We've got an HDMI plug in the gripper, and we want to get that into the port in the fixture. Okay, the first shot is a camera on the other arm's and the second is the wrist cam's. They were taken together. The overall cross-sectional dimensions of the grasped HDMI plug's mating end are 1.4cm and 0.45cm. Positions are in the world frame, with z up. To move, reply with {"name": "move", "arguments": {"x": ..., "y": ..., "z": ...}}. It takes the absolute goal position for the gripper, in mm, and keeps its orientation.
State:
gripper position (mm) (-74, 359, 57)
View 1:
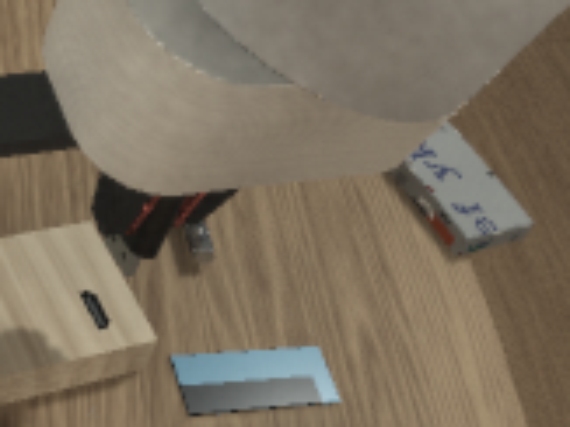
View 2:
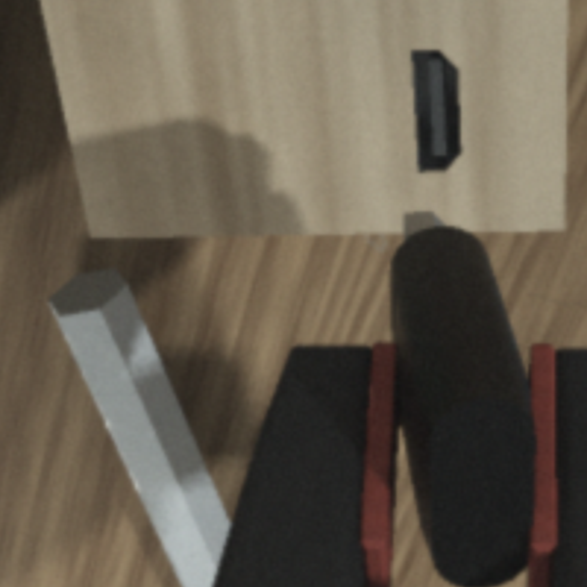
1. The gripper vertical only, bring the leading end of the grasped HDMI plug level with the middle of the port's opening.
{"name": "move", "arguments": {"x": -74, "y": 359, "z": 31}}
